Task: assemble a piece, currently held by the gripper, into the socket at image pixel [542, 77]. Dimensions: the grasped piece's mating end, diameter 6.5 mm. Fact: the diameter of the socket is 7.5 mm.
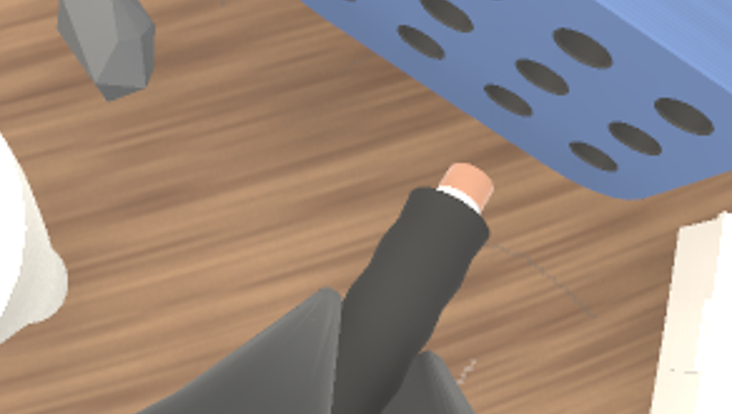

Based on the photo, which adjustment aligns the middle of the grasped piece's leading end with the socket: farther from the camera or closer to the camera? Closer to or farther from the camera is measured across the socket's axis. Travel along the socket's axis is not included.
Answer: Closer
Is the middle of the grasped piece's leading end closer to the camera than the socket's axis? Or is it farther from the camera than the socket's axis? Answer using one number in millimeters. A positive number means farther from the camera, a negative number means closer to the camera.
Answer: 6
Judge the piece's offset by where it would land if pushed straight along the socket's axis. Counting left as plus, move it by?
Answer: -1 mm
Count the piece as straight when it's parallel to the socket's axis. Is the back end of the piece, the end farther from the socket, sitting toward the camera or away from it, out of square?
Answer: Toward the camera
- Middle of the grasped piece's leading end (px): (472, 177)
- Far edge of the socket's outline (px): (537, 85)
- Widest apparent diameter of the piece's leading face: 49 px
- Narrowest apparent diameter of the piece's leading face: 22 px
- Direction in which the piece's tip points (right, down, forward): [0.48, -0.66, 0.58]
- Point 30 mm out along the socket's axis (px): (426, 271)
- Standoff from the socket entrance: 15 mm
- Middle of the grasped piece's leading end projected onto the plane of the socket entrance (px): (527, 86)
